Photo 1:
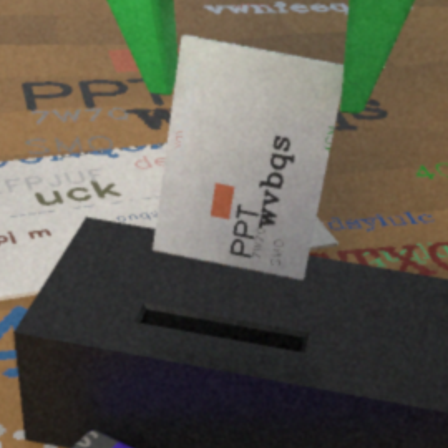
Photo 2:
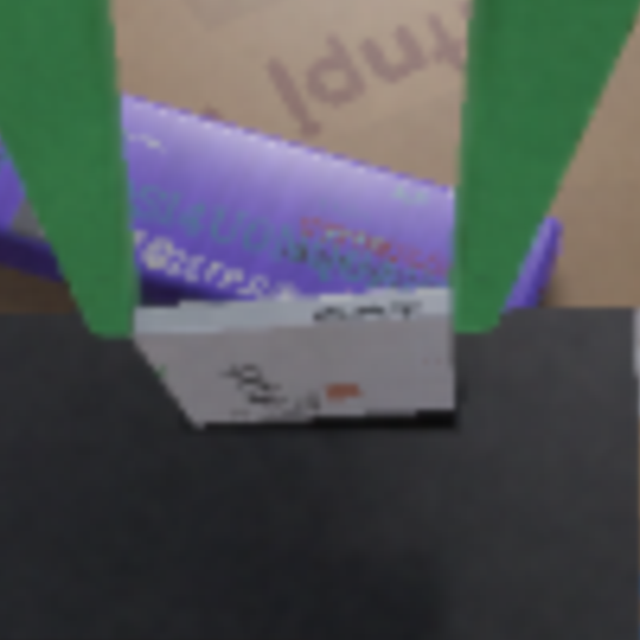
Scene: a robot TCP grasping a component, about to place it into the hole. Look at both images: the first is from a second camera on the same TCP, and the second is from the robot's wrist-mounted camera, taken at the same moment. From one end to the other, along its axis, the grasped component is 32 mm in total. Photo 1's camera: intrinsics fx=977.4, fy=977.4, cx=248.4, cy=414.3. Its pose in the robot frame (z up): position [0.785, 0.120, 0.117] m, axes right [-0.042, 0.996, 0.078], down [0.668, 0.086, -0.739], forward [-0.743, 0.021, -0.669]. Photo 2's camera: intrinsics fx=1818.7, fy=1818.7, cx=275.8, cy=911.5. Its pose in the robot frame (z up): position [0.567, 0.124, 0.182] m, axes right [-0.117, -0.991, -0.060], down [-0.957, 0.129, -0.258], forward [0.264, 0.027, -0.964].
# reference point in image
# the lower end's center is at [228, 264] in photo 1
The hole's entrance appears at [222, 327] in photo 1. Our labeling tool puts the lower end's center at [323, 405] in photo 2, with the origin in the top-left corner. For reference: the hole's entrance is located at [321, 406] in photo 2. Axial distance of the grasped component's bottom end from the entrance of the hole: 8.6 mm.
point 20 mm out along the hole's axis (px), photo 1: [230, 217]
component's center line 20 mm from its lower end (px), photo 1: [250, 134]
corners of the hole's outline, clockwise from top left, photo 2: [189, 387], [455, 386], [455, 424], [187, 425]
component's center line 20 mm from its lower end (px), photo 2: [303, 351]
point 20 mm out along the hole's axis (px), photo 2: [312, 284]
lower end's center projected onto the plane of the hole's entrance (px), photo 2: [326, 452]
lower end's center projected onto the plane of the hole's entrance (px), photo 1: [225, 308]

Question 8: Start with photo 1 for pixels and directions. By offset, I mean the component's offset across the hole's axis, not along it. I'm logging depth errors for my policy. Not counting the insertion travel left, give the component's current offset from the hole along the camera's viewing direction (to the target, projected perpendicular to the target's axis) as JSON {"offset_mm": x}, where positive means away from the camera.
{"offset_mm": 5}

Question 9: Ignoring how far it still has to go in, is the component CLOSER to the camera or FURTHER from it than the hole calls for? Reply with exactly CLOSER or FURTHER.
FURTHER

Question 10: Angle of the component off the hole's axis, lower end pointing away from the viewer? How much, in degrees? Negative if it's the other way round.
-18

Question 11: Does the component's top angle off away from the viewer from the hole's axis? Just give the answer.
yes

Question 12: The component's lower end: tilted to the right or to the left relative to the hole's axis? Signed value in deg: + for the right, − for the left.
-5

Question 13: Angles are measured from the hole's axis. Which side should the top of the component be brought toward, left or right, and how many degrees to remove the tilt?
Left, 5°
